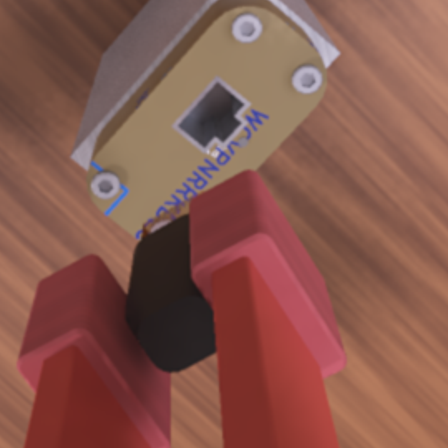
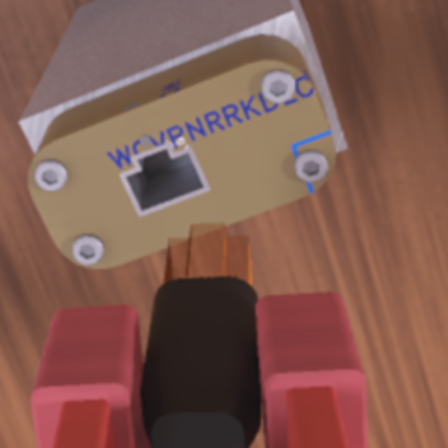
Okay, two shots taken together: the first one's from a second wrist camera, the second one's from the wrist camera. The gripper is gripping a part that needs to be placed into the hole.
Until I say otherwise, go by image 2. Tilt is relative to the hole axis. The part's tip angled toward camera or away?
toward

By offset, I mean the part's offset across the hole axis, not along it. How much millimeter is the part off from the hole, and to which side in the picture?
8.2 mm to the right

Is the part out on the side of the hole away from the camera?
No

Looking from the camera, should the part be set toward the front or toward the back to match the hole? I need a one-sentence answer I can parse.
It should be set toward the back.

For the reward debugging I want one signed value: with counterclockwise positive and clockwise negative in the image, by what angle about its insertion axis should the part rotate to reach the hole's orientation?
18°
